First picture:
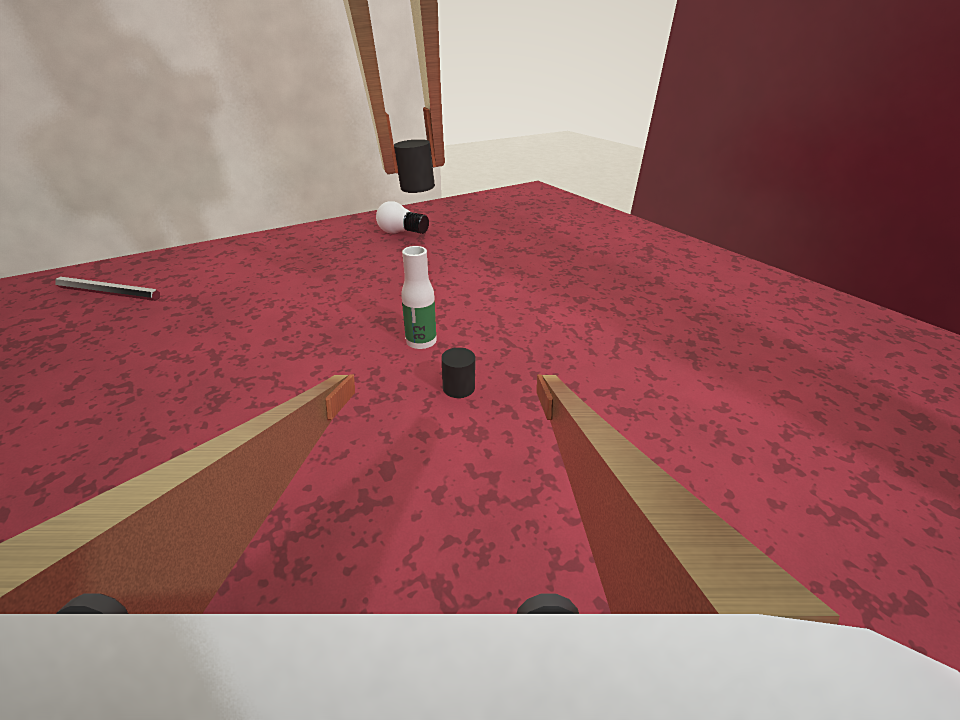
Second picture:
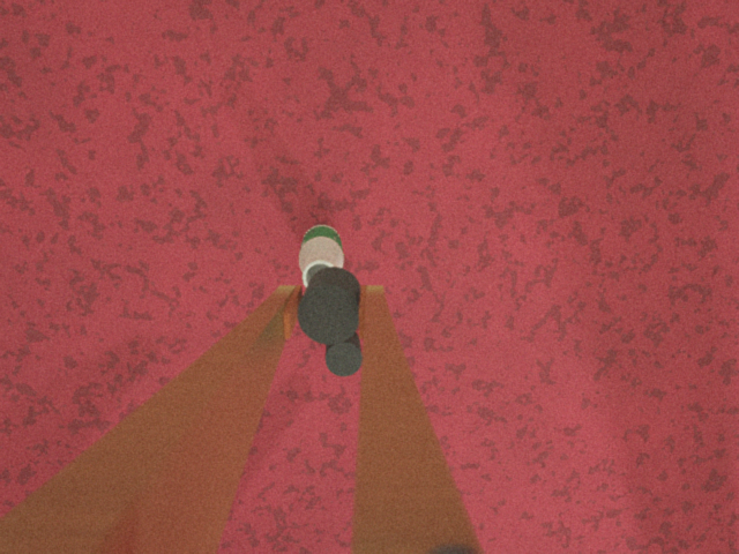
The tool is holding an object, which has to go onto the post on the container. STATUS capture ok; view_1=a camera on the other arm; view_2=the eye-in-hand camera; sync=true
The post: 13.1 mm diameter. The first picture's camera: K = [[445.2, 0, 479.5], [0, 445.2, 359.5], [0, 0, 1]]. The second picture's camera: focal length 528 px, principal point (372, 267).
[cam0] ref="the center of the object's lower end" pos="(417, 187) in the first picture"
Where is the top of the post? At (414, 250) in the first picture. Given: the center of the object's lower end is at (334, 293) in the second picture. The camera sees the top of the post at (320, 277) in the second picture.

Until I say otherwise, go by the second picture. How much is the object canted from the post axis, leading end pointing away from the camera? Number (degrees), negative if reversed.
0
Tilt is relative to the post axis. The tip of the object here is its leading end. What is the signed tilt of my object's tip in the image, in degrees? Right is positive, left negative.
5°
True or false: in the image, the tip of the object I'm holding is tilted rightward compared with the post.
True
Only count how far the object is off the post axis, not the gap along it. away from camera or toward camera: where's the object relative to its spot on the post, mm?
toward camera, 3.9 mm
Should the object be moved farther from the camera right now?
Yes
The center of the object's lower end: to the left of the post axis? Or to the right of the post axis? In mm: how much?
Right, 4.6 mm
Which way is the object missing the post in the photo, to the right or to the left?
It's missing it to the right.
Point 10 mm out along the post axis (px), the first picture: (413, 232)
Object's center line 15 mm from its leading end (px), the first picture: (413, 155)
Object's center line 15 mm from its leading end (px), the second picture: (330, 308)
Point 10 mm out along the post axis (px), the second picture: (319, 285)
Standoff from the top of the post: 31.3 mm
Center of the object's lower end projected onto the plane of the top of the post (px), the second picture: (333, 267)
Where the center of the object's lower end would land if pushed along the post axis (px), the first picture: (421, 247)
